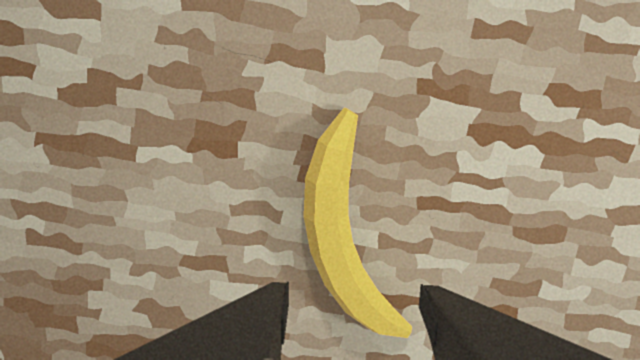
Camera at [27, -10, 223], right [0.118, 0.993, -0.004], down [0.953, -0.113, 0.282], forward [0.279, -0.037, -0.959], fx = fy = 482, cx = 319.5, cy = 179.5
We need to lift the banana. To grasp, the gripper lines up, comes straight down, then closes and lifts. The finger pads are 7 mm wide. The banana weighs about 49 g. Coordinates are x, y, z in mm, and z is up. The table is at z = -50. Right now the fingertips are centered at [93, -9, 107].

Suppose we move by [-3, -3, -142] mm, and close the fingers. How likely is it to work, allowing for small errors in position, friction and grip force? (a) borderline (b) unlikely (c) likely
a

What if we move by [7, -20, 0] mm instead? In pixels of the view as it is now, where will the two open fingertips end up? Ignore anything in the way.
[218, 323] and [346, 325]

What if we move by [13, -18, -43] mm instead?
[251, 270] and [348, 271]

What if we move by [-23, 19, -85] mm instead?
[339, 137] and [422, 138]

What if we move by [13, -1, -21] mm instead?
[295, 296] and [405, 298]

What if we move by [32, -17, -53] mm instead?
[267, 301] and [356, 303]

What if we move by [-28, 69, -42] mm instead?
[492, 130] and [598, 132]

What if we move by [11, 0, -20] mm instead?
[297, 291] and [409, 293]
